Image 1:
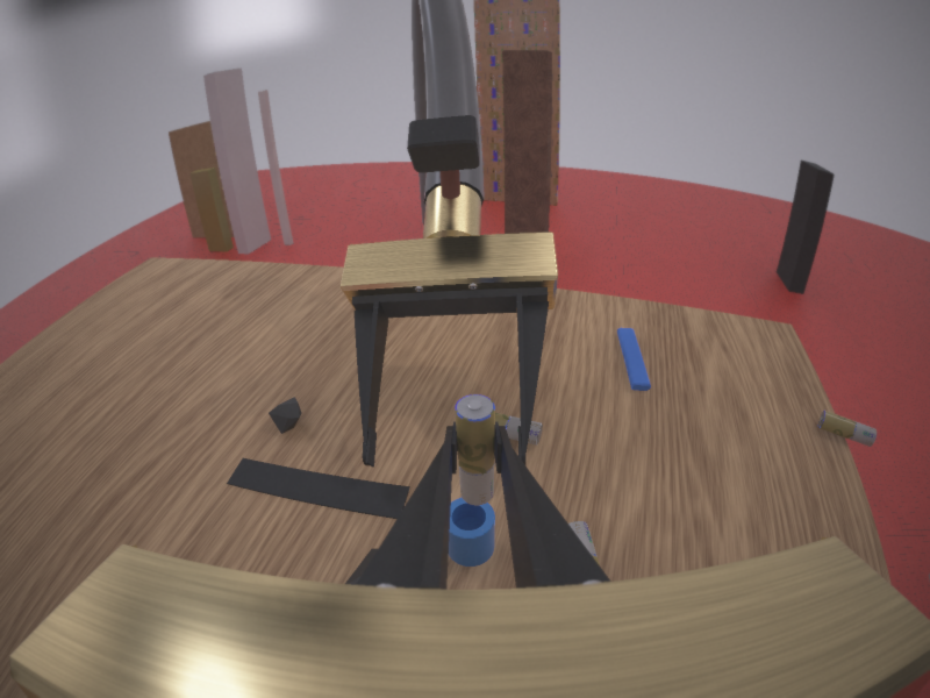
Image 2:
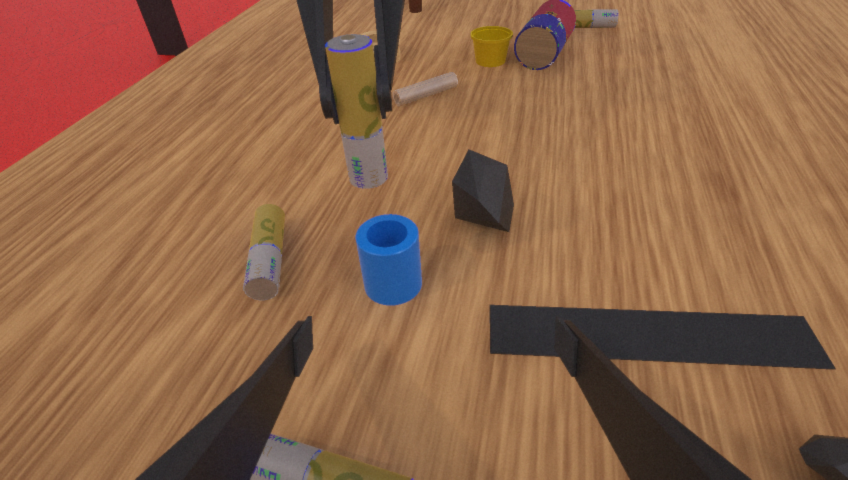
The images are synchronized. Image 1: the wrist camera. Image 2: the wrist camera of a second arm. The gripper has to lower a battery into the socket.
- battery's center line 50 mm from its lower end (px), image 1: [474, 406]
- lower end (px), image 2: [368, 178]
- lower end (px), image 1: [477, 492]

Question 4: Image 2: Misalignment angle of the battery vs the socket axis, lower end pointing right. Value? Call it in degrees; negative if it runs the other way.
0
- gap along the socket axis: 24 mm

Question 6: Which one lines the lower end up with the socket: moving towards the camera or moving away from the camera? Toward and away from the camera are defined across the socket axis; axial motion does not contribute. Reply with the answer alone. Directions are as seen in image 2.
towards
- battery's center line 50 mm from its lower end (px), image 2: [348, 41]
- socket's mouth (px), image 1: [468, 516]
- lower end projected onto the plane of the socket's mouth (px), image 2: [375, 227]
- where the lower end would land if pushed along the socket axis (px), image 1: [478, 522]
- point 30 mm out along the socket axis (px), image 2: [378, 169]

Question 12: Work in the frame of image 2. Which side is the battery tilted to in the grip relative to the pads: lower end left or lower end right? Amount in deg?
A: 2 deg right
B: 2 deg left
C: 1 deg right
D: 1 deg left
B
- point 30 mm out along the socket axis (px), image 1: [466, 477]
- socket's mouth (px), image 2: [386, 233]
